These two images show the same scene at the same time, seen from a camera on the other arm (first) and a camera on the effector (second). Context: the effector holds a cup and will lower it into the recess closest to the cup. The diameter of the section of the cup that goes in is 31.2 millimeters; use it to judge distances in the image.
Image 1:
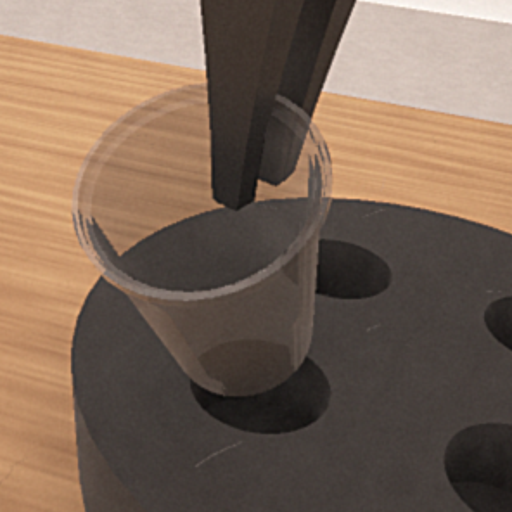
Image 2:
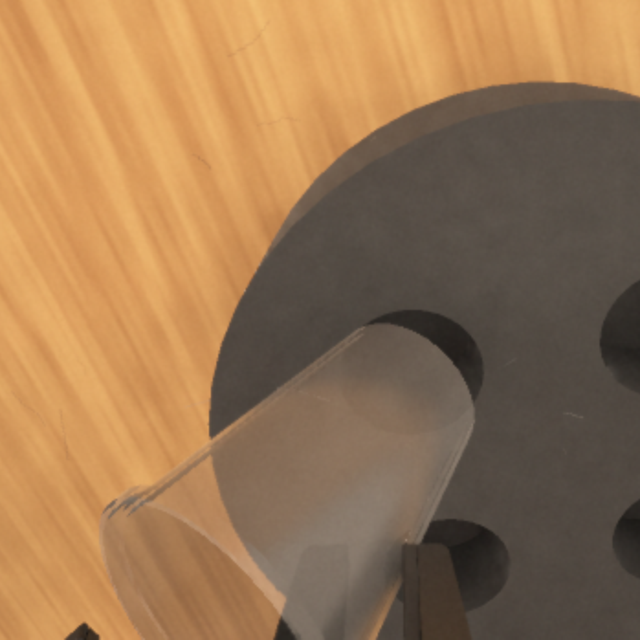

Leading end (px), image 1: (241, 330)
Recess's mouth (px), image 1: (260, 383)
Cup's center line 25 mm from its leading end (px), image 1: (224, 272)
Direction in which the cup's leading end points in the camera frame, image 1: [0.18, 0.38, 0.91]
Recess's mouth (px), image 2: (411, 374)
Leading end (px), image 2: (402, 392)
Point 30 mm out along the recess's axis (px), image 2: (416, 475)
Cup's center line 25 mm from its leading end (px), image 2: (328, 482)
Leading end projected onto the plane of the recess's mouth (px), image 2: (401, 353)
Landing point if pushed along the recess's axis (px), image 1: (234, 378)

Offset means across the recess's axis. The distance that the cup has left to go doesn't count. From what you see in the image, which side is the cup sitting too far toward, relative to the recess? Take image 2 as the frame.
The left

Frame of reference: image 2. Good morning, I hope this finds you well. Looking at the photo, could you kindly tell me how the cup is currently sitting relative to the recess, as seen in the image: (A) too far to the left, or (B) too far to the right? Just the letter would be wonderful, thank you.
A

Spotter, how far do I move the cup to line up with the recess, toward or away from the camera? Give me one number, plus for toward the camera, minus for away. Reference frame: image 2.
-5.6 mm

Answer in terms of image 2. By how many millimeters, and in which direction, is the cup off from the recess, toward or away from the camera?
5.6 mm toward the camera

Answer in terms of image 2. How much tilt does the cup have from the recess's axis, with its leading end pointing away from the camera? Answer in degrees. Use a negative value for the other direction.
-2

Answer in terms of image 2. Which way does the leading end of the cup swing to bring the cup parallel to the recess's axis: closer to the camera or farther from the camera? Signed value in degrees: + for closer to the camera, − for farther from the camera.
-2

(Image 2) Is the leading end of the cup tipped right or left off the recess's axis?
Right

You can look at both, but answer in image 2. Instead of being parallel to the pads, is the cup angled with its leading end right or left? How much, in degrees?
30 degrees right

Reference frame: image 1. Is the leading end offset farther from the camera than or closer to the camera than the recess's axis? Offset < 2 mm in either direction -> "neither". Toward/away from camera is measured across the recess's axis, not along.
neither

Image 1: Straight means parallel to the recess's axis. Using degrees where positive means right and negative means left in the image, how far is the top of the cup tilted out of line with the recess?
-10°

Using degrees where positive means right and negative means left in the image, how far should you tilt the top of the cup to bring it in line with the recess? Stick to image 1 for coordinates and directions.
10°
